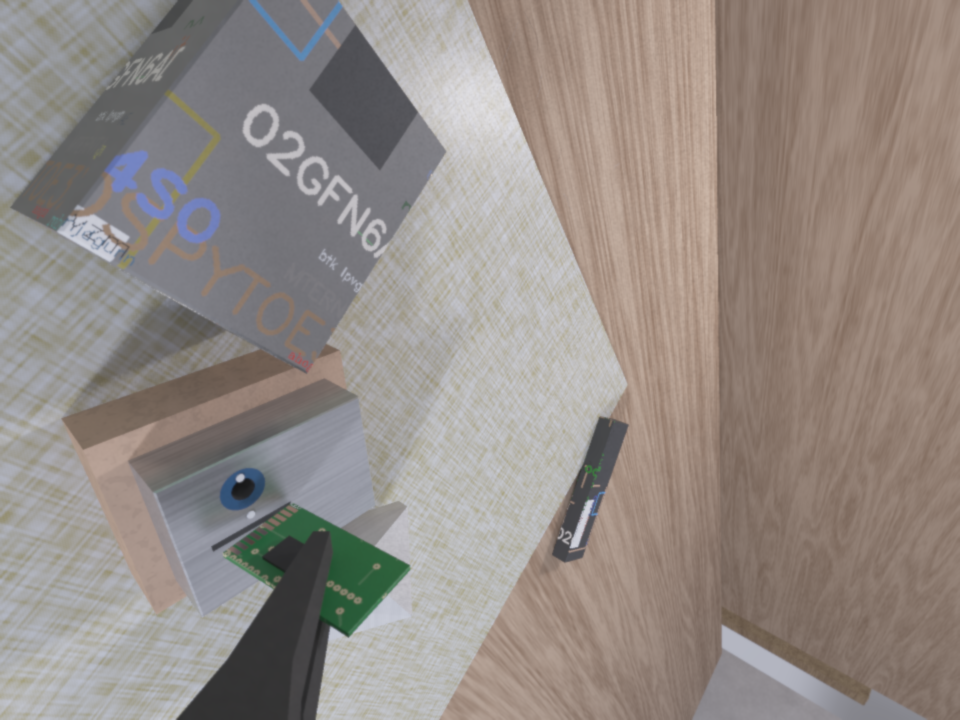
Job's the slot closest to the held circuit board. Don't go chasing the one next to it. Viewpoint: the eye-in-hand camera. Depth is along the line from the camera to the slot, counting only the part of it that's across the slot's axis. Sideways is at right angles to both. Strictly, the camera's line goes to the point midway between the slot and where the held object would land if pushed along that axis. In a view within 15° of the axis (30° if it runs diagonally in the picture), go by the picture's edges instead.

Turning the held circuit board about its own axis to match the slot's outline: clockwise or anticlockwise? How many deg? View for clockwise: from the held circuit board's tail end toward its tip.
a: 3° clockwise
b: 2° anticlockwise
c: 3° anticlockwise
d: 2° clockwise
c
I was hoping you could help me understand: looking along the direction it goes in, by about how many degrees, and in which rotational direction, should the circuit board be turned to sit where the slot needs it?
3° counterclockwise
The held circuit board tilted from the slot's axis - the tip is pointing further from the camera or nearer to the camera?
nearer
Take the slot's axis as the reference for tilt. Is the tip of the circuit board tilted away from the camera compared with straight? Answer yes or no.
no
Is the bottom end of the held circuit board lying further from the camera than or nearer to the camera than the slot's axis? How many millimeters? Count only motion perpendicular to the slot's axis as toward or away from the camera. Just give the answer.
nearer, 1 mm
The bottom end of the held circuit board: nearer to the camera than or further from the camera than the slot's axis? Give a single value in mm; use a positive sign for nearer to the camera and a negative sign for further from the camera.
1
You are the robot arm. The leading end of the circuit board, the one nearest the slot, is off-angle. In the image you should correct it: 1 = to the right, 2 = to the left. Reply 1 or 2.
1
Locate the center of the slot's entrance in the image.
x=253, y=525
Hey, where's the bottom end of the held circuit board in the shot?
x=259, y=527
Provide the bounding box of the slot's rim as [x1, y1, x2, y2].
[211, 500, 292, 551]
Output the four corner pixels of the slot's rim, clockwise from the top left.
x=211, y=546, x=290, y=500, x=292, y=506, x=213, y=551
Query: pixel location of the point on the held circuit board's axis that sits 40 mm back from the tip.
x=377, y=596
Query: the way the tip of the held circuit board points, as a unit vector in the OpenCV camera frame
[-0.86, -0.26, 0.43]
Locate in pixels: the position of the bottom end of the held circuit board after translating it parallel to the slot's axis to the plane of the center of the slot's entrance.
x=252, y=521
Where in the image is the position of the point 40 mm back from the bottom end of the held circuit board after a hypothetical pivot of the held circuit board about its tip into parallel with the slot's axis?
x=346, y=614
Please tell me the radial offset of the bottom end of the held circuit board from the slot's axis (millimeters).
1 mm
